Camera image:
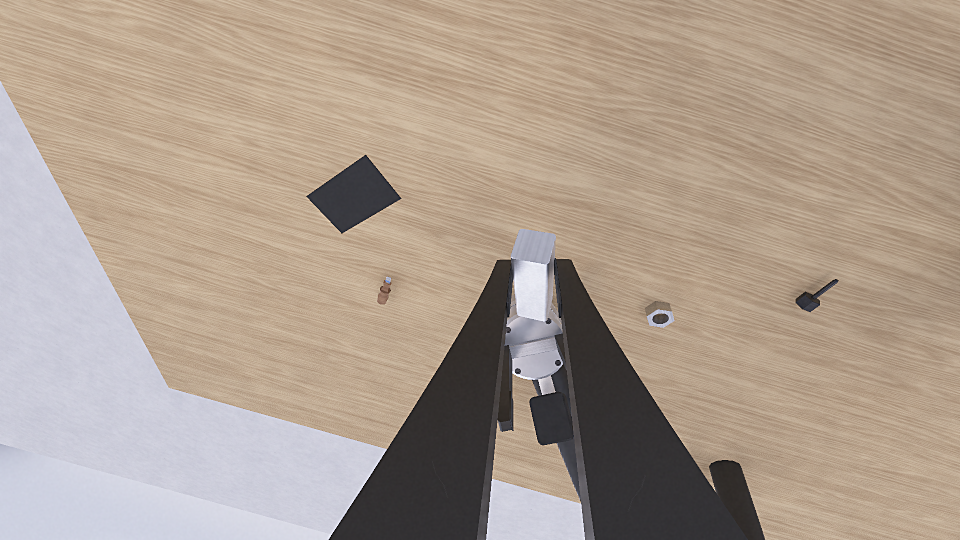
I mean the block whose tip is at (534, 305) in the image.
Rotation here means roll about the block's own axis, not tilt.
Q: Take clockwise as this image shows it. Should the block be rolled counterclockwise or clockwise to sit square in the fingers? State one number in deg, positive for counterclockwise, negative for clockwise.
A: +13

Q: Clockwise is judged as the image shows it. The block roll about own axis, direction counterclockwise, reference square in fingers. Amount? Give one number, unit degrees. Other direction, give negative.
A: -13

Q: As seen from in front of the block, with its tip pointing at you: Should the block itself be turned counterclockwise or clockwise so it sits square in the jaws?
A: clockwise

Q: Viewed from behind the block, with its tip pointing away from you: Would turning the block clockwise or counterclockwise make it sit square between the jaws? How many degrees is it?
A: counterclockwise, 13°
